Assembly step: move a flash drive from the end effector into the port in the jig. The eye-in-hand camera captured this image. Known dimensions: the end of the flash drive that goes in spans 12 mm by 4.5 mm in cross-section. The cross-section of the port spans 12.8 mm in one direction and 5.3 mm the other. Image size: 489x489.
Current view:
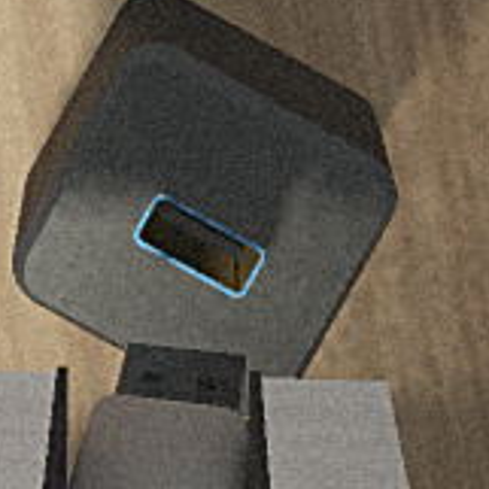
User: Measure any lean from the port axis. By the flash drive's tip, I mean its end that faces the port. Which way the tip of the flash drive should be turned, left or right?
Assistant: It should be turned to the left.
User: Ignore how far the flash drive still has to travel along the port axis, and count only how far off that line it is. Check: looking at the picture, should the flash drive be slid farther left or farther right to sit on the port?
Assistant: Farther right
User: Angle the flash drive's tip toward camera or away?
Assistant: toward
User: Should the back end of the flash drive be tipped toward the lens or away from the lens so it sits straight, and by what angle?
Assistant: Away from the lens, 6°
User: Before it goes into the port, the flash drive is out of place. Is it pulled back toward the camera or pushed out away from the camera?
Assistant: Pushed out
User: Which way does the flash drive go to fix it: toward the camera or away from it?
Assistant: Toward the camera, 5.9 mm.
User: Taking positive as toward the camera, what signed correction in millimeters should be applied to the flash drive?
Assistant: +5.9 mm
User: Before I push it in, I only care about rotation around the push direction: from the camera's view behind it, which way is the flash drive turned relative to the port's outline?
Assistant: Counterclockwise
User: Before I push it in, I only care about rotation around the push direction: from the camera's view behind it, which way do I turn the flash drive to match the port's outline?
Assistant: Clockwise
